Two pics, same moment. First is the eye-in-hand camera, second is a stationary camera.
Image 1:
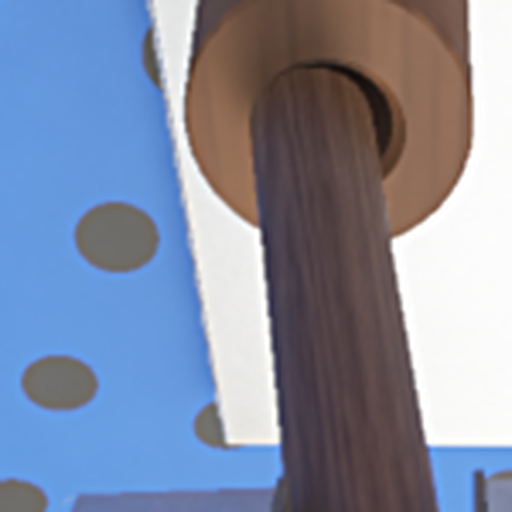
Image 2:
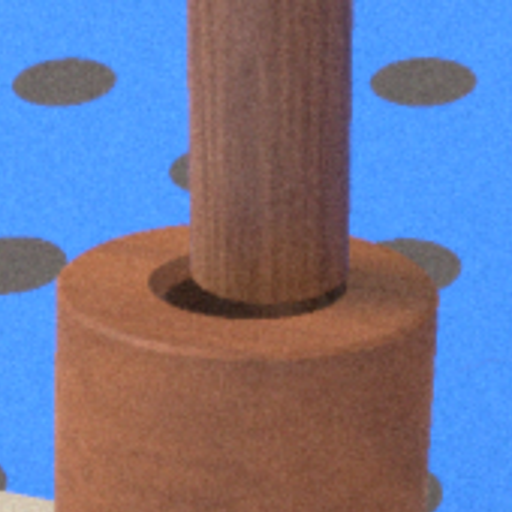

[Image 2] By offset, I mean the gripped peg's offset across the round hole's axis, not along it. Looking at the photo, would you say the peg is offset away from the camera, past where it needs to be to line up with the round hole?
Yes
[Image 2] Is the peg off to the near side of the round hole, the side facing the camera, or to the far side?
far
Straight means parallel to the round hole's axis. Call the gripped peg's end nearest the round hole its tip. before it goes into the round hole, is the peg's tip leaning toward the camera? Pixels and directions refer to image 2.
no
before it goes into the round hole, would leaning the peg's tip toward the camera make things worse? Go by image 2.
no
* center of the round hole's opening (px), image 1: x=330, y=131
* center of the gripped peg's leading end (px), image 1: x=310, y=127
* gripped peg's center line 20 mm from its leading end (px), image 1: x=331, y=277
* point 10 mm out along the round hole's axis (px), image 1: x=327, y=204
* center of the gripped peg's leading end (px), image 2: x=269, y=267
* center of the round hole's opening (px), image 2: x=247, y=283
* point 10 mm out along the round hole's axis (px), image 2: x=251, y=143
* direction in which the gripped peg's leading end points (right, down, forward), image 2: [0.03, 0.82, 0.57]
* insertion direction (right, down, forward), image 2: [-0.01, 0.88, 0.47]
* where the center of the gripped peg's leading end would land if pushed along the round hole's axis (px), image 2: x=269, y=278
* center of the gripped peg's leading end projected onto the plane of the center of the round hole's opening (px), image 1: x=311, y=121
